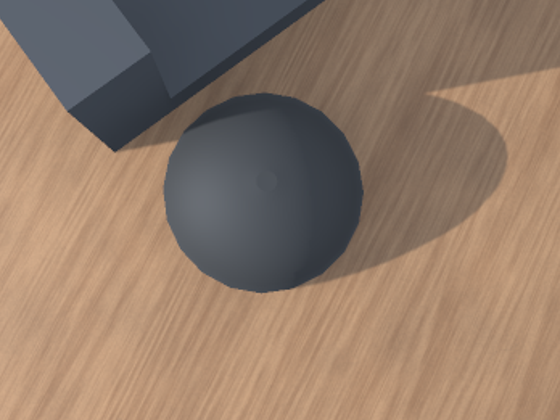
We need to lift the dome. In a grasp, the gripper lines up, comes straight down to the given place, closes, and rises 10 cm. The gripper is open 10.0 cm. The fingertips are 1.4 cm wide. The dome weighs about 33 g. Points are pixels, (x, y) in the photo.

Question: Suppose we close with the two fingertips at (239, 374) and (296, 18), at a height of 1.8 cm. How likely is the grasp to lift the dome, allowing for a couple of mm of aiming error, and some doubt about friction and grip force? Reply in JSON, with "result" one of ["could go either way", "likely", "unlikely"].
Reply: {"result": "could go either way"}
